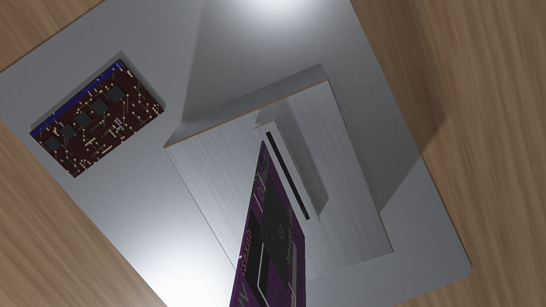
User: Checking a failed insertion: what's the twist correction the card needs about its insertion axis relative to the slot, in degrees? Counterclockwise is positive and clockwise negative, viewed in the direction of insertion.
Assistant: 3°
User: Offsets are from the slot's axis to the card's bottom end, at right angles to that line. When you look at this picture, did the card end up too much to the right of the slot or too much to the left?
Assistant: left
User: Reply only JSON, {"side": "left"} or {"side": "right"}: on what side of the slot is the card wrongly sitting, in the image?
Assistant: {"side": "left"}
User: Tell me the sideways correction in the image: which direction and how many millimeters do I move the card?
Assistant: Right, 2 mm
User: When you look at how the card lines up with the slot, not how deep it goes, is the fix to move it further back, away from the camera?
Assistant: Yes
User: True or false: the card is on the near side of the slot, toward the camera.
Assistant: True
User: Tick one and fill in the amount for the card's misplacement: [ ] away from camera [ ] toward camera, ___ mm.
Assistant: Toward camera, 8 mm
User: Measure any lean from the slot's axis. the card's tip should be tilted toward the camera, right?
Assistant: no
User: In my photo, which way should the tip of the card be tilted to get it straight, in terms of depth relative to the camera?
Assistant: Away from the camera
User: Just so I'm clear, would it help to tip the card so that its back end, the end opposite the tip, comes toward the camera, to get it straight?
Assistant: Yes
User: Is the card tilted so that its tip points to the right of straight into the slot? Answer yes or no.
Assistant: yes
